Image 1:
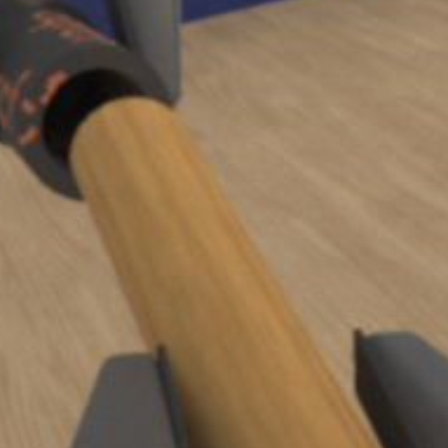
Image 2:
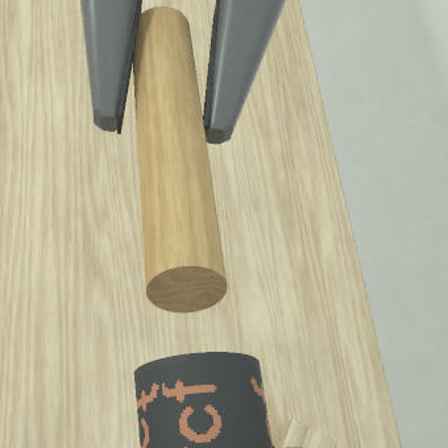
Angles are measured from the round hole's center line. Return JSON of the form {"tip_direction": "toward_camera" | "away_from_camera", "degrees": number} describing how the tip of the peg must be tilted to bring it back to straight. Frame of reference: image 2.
{"tip_direction": "away_from_camera", "degrees": 15.6}
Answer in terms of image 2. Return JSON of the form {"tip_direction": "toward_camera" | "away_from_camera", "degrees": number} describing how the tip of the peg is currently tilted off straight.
{"tip_direction": "toward_camera", "degrees": 15.6}
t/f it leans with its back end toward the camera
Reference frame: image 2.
false
